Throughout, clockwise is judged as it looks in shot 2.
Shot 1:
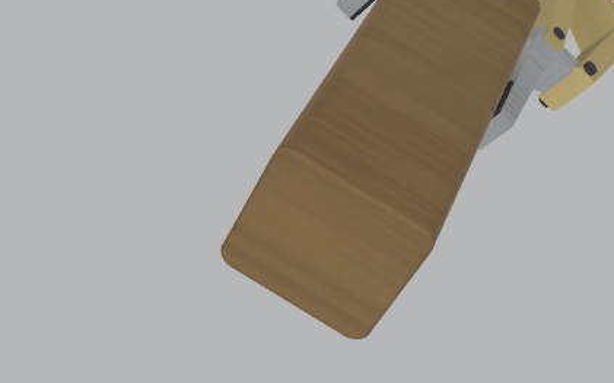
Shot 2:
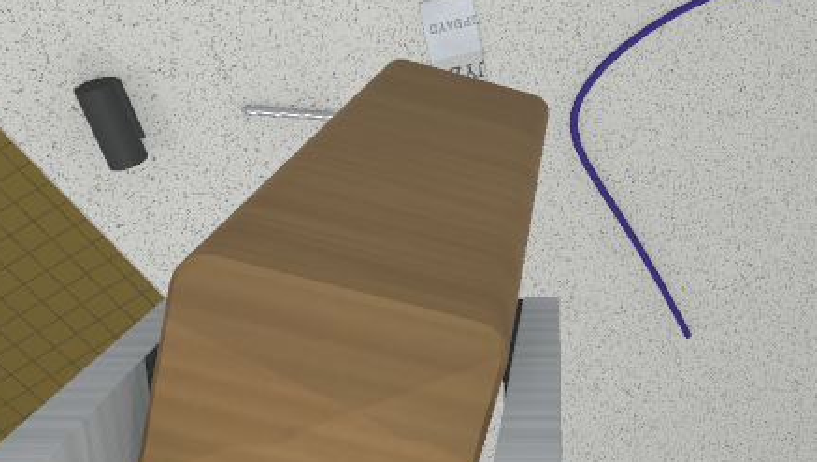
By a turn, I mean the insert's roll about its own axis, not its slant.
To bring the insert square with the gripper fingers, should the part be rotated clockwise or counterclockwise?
counterclockwise
